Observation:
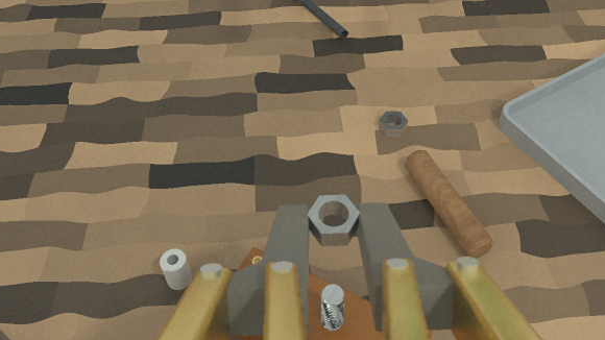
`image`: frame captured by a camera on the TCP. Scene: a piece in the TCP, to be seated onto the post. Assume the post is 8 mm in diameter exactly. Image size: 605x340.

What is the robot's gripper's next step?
It's lined up and straight, so slide it straight on.
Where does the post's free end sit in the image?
(332, 294)
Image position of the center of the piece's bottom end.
(333, 227)
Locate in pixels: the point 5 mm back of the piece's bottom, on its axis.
(333, 217)
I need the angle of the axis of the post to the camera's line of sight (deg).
27.1 degrees
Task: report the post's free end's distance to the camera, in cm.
20.7 cm
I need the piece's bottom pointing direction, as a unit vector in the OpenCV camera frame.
[0.00, 0.68, 0.73]
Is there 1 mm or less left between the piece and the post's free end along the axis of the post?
No
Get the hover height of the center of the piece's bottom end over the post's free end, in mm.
40.3 mm
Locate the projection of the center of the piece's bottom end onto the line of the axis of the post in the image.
(333, 227)
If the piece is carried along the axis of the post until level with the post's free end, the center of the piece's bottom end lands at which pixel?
(332, 293)
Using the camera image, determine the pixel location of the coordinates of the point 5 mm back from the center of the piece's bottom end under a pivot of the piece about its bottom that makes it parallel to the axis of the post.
(333, 217)
